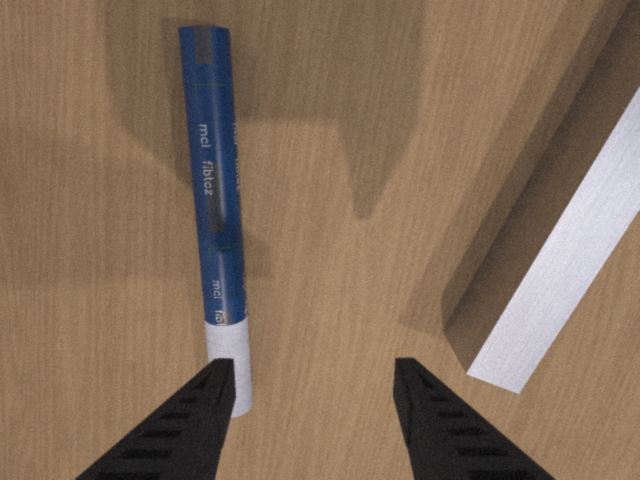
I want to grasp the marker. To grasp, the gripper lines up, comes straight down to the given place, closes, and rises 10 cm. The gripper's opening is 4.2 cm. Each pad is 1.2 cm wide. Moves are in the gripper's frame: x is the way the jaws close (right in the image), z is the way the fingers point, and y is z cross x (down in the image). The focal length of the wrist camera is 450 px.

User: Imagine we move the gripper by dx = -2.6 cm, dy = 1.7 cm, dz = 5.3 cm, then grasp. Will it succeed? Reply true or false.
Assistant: true

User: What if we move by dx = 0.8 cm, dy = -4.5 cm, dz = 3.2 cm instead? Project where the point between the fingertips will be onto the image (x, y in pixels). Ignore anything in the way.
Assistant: (339, 185)

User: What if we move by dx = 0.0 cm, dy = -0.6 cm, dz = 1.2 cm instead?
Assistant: (314, 335)

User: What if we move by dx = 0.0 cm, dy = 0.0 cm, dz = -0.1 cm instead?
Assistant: (314, 379)
